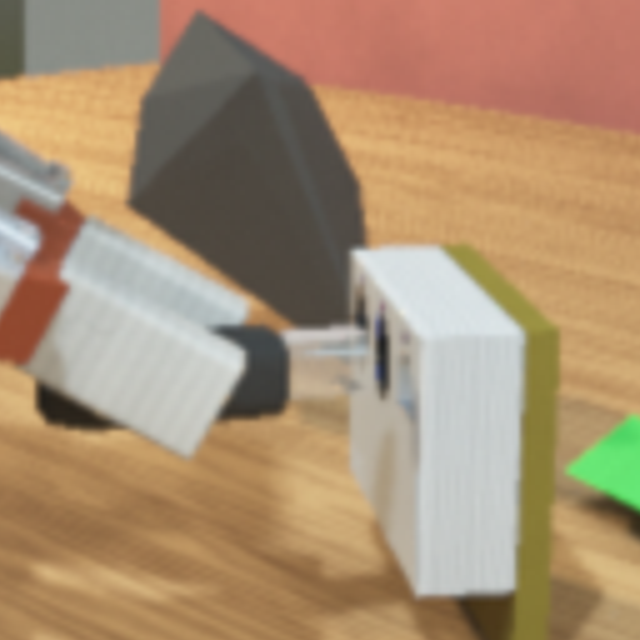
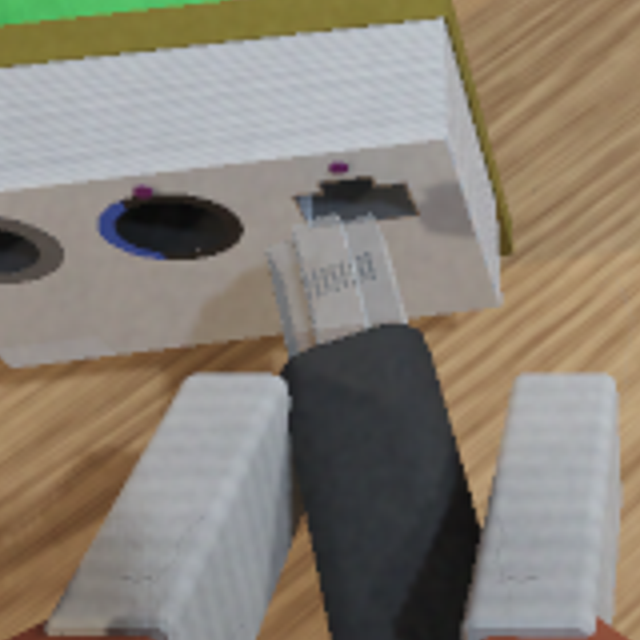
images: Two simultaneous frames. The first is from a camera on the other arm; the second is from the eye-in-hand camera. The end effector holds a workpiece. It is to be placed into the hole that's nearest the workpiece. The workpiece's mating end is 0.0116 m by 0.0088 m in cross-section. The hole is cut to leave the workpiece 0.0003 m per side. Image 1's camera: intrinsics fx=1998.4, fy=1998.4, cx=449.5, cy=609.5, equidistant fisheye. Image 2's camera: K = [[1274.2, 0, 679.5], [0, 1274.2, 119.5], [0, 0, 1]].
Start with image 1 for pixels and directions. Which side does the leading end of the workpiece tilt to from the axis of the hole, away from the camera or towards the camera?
Away

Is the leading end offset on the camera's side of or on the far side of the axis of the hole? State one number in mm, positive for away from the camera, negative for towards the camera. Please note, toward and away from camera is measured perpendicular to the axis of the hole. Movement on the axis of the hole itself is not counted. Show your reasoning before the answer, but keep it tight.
Image 1: leading end at (361,364), hole at (405,389)
Image 2: leading end at (327,244), hole at (356,205)
Let g be the gap along the axis, d the offset away from image 1's camera, and s the offset downward in image 1
s ≈ -4.4 mm
In image 1 it looks 6.8 mm out along the axis: 0.98 g + 0.19 d = 6.8
In image 2 it looks -3.1 mm across the axis (right is positive): -0.87 d + 0.49 s = -3.1
Solving: g = 6.7 mm, d = 1.1 mm
=> 1.1

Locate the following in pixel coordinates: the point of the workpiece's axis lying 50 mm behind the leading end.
(59,385)

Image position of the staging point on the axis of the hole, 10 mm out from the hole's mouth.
(343,391)

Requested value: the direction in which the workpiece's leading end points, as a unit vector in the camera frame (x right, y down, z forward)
[0.90, -0.11, 0.42]

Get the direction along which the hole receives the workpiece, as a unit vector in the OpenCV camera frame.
[0.98, -0.06, 0.20]

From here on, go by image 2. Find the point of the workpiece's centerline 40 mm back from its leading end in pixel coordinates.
(414,600)

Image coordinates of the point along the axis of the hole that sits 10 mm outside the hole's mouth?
(355,284)

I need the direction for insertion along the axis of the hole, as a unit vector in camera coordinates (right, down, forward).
[-0.13, -0.83, 0.55]

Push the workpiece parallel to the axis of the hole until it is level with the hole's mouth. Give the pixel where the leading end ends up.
(328,191)

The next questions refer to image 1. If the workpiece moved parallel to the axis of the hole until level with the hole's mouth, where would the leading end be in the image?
(403,362)

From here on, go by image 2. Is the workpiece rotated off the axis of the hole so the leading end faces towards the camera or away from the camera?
Away

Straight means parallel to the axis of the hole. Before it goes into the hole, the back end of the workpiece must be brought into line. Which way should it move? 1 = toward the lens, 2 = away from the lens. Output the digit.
2
